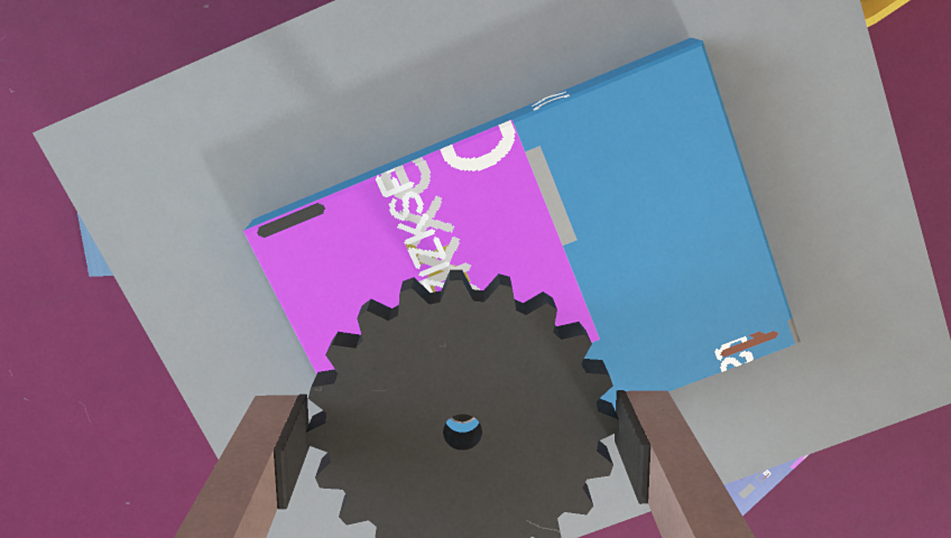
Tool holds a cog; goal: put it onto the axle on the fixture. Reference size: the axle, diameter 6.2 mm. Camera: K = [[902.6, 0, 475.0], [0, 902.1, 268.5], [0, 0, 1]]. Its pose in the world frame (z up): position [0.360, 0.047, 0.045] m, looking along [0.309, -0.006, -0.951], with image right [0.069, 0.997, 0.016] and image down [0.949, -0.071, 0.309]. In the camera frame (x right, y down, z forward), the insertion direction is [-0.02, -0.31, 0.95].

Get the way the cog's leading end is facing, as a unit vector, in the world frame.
[0.08, 0.00, -1.00]

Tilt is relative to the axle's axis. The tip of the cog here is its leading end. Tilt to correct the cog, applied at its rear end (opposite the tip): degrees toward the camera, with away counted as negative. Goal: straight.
-4°

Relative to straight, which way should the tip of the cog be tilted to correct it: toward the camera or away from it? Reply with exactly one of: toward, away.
toward

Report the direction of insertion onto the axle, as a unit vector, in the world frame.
[0.00, 0.00, -1.00]

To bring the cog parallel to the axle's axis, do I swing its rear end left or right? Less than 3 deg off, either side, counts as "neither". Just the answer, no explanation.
neither

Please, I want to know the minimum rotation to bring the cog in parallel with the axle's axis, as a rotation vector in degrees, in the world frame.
[0, 4, 0]

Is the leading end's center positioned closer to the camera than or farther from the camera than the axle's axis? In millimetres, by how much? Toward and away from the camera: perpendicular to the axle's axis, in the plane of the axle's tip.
0 mm

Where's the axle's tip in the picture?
(462, 409)

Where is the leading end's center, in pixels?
(462, 414)

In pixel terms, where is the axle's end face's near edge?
(462, 396)

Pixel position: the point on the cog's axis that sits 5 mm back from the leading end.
(462, 426)

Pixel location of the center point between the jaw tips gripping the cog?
(462, 417)

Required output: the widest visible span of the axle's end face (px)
28

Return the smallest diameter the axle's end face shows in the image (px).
25

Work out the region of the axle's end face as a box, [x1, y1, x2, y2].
[448, 396, 476, 421]

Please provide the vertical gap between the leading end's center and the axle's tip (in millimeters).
2

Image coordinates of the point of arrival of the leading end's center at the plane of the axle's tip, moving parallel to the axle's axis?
(462, 409)

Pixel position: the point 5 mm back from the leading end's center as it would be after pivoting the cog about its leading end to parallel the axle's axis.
(462, 428)
